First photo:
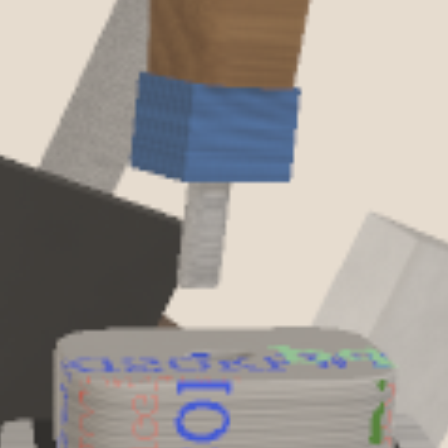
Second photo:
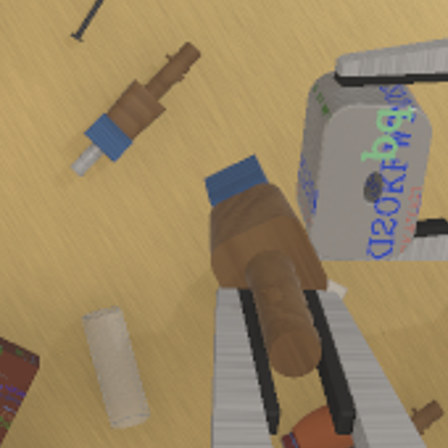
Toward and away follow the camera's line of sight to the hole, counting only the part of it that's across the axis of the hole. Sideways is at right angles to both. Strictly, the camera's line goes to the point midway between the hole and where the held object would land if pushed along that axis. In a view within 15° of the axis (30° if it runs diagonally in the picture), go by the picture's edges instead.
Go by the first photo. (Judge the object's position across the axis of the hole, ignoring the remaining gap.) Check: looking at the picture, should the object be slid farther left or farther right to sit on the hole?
Farther right
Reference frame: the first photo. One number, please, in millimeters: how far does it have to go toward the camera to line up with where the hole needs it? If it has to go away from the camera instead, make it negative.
+27.4 mm
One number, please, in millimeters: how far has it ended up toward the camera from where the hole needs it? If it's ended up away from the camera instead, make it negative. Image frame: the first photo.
-27.4 mm
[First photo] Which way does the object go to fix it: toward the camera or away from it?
Toward the camera, 27.4 mm.
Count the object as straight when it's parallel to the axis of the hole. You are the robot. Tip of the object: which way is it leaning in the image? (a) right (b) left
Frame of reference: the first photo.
b
